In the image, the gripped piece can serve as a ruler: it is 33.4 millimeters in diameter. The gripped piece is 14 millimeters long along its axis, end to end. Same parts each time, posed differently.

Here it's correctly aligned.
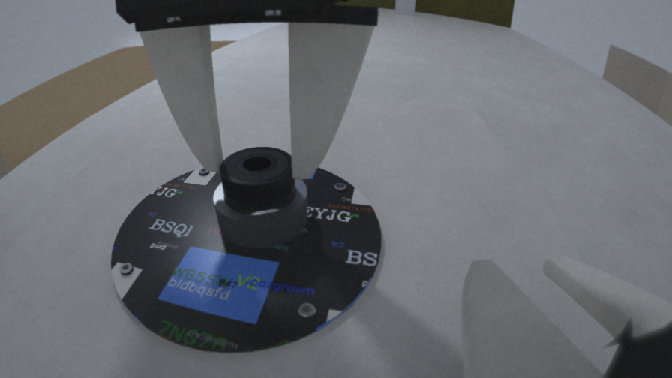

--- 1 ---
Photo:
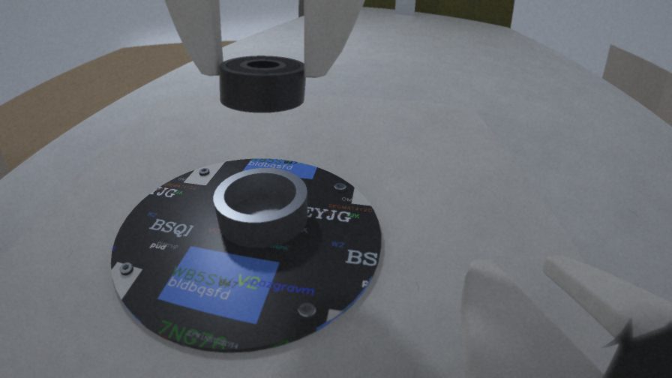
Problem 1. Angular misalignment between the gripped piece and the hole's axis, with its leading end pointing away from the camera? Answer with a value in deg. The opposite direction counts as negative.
0
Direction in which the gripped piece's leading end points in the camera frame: [-0.11, 0.83, 0.54]
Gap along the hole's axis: 46 mm

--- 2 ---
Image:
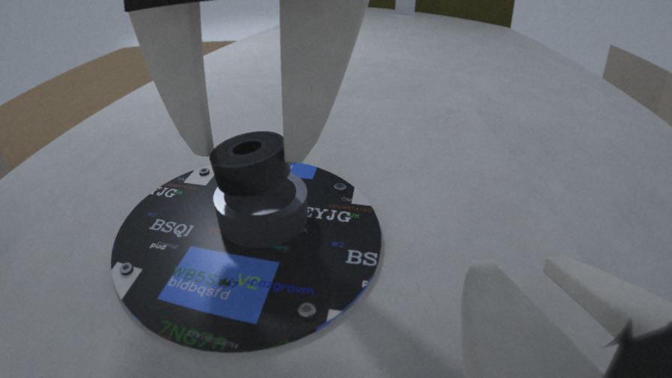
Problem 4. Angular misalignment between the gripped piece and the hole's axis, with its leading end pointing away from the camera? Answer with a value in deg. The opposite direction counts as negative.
-2
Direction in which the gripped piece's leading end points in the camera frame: [0.09, 0.83, 0.55]
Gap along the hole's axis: 11 mm
